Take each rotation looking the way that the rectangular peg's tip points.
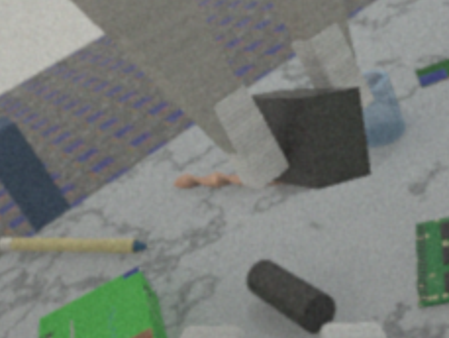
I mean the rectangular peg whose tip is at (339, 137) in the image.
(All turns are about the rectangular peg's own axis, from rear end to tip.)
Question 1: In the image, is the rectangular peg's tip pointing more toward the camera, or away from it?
Toward

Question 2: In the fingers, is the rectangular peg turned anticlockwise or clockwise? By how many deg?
Anticlockwise, 22°
